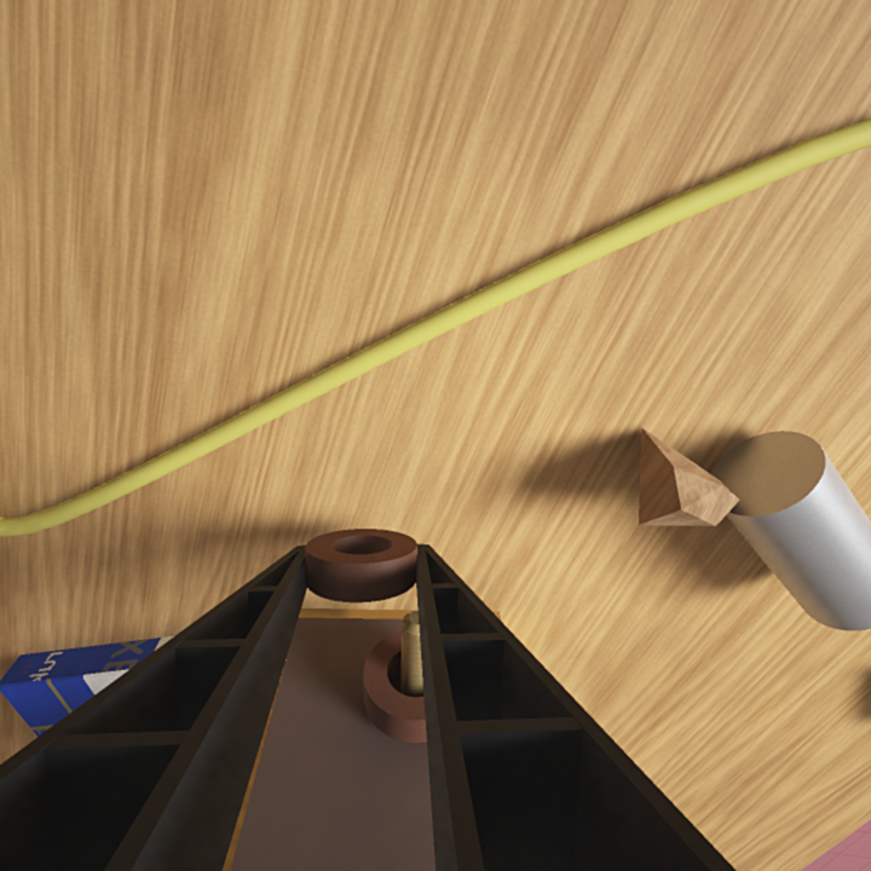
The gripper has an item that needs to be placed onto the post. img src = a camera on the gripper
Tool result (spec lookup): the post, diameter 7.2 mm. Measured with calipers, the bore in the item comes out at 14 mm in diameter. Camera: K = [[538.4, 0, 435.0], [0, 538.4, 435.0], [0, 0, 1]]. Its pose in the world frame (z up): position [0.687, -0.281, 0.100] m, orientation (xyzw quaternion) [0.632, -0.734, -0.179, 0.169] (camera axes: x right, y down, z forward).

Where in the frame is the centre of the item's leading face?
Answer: (362, 580)
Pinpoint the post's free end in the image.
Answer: (418, 617)
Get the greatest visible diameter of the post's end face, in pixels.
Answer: 18 px
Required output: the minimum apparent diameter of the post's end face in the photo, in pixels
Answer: 14 px
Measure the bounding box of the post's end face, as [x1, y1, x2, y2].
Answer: [409, 610, 427, 624]
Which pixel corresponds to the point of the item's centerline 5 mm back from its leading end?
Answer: (362, 559)
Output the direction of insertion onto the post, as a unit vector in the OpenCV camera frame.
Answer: [-0.05, 0.88, 0.48]
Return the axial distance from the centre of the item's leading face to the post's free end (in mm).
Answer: 4.7 mm
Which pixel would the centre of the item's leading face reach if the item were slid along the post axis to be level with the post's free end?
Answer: (362, 595)
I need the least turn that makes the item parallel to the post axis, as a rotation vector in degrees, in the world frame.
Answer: [-4, -22, -1]
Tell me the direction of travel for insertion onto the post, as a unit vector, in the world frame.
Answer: [-0.98, 0.19, 0.00]
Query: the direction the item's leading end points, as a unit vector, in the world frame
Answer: [-0.91, 0.16, 0.37]
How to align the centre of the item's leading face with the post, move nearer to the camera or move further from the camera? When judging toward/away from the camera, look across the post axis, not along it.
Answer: Nearer
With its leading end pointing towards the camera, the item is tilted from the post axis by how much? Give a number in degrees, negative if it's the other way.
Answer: 22
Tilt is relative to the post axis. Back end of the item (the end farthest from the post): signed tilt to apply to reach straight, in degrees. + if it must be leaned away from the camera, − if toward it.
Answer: -22°
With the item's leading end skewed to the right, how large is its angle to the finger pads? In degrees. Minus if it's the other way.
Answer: 0
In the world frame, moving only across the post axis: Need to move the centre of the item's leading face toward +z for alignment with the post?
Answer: Yes
